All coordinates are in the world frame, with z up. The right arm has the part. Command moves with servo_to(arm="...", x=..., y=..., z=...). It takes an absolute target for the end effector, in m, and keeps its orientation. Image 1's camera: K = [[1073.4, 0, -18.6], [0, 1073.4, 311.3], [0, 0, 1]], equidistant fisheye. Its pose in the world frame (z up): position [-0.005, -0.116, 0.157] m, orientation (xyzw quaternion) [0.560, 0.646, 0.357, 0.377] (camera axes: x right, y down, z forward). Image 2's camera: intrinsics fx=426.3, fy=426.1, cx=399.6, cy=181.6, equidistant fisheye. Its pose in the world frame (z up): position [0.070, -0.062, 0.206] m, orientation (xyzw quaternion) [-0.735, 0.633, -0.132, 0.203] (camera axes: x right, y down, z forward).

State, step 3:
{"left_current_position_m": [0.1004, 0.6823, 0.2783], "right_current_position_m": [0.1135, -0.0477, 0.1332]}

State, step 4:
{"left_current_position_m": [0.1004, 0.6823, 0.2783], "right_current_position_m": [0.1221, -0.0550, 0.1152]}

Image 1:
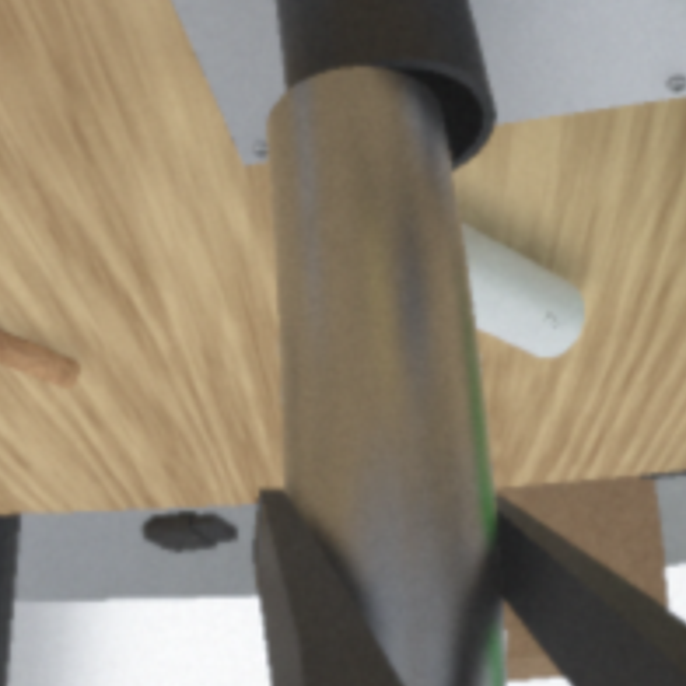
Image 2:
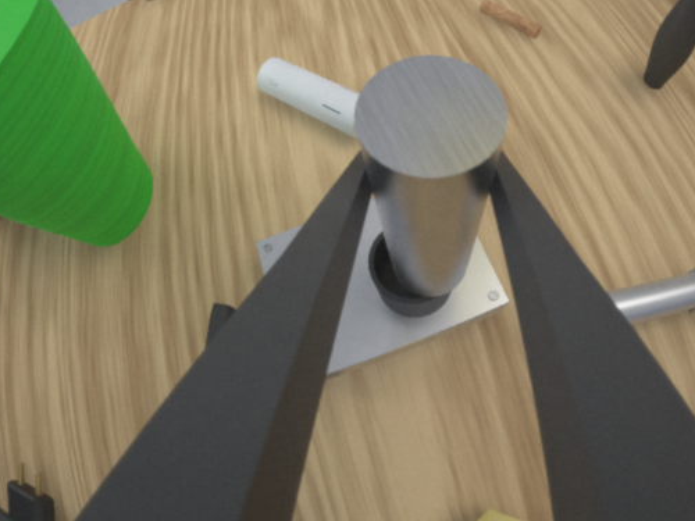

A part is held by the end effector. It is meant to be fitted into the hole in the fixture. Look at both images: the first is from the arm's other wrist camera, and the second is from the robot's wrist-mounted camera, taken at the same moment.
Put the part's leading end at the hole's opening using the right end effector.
servo_to(arm="right", x=0.1213, y=-0.0485, z=0.1150)
